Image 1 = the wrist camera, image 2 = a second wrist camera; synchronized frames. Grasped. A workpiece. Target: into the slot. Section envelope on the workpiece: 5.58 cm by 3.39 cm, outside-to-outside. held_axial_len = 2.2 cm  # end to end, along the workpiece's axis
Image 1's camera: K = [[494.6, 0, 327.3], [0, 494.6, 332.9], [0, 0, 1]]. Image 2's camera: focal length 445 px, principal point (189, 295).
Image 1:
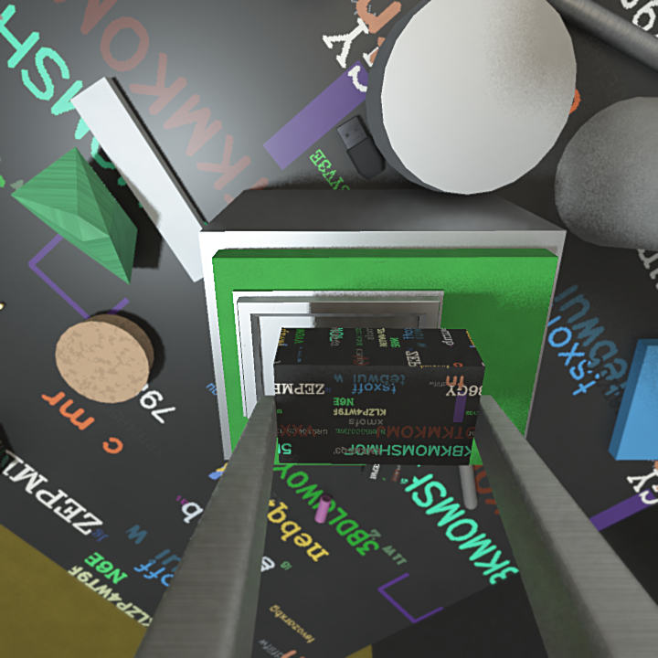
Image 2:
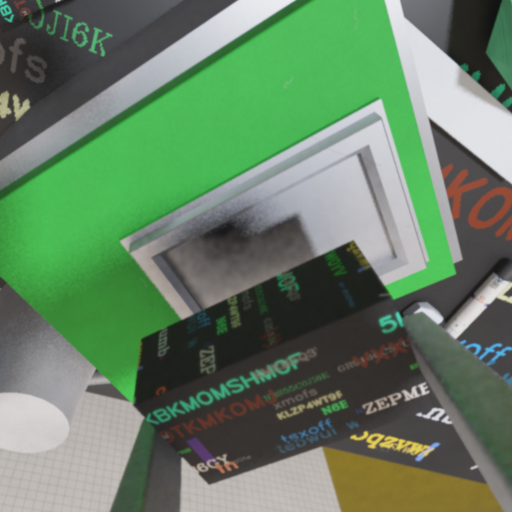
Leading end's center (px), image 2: (268, 339)
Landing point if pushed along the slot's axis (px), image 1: (367, 347)
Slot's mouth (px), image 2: (281, 260)
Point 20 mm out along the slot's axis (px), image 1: (338, 392)
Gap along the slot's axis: 2.03 cm

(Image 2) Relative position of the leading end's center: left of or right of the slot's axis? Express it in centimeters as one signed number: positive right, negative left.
-0.89
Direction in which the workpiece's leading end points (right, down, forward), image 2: [-0.01, -0.57, 0.82]

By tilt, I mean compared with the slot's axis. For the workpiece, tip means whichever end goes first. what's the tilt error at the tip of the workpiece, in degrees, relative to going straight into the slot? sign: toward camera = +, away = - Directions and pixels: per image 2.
-3°

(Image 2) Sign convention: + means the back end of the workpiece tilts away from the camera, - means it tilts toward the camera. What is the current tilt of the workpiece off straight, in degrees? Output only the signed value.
-3
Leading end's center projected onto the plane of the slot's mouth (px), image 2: (257, 291)
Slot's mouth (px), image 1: (338, 363)
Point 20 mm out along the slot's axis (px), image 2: (296, 305)
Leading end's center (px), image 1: (371, 375)

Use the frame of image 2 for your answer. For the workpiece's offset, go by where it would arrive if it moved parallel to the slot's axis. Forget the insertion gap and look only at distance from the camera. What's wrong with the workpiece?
Too far from the camera.

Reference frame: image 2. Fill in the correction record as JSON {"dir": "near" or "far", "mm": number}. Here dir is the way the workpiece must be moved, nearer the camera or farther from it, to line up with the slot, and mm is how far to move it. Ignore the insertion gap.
{"dir": "near", "mm": 8.3}
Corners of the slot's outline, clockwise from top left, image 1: (256, 318), (420, 318), (413, 404), (262, 405)
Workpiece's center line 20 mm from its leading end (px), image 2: (283, 398)
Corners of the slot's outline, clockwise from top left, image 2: (160, 259), (363, 155), (400, 261), (220, 339)
